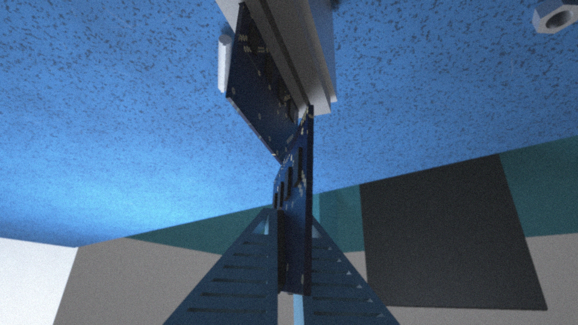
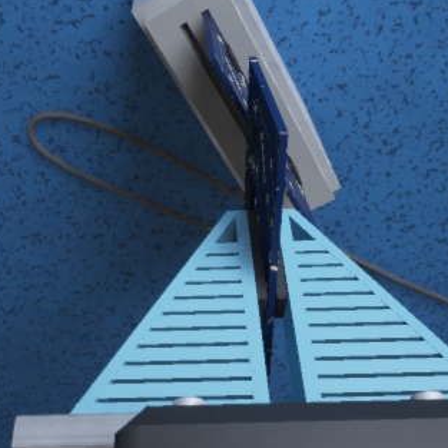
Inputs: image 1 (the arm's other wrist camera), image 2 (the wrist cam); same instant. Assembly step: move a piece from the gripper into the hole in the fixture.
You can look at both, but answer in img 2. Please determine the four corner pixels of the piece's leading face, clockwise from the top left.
(248, 61), (255, 61), (247, 274), (241, 274)
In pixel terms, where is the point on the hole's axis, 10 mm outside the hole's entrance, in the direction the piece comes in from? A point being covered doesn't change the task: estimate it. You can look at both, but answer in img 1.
(290, 84)
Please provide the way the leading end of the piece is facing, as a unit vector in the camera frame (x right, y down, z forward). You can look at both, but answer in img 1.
[0.05, -0.92, 0.39]
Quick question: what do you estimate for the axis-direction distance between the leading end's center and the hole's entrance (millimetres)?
41.1 mm
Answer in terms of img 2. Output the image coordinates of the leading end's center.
(247, 179)
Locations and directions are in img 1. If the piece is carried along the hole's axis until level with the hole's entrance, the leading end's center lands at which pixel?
(291, 65)
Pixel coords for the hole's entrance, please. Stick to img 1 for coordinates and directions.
(291, 65)
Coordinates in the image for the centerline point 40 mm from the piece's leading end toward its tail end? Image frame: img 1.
(282, 274)
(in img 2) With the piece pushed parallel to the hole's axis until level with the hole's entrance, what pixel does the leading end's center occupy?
(234, 112)
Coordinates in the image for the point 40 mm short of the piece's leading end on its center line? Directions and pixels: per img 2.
(269, 269)
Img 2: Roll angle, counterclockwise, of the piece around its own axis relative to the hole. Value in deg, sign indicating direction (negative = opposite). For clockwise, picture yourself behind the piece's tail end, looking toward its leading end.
-29.2
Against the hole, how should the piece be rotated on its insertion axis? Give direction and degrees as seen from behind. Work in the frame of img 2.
Anticlockwise 29.2°
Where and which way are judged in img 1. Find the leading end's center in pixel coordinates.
(288, 153)
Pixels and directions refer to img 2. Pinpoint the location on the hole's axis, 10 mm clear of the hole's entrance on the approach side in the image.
(237, 126)
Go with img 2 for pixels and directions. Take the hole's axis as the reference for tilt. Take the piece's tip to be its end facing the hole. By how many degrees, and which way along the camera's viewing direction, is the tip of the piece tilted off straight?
3.0° away from the camera
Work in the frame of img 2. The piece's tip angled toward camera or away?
away
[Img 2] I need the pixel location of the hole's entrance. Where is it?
(234, 112)
